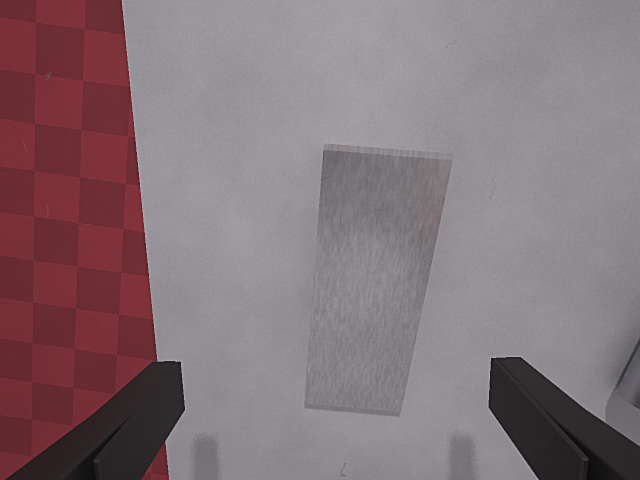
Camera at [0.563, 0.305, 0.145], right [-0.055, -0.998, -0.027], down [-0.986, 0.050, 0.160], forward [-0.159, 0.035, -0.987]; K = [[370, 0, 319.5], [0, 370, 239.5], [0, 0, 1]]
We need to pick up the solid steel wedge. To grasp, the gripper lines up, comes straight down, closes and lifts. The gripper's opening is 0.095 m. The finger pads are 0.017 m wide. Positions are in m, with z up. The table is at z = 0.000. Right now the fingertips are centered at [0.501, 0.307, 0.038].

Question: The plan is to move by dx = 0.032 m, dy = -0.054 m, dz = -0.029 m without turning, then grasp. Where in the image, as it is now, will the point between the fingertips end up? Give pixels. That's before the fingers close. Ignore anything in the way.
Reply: [474, 255]

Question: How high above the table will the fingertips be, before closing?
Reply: 0.010 m

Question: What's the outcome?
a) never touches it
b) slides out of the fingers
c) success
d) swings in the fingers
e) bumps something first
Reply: e

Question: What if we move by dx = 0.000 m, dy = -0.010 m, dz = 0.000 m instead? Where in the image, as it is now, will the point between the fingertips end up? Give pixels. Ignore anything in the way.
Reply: [367, 382]

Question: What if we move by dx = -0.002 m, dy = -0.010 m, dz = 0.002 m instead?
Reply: [368, 392]

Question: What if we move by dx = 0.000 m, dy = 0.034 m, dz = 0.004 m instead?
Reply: [223, 395]
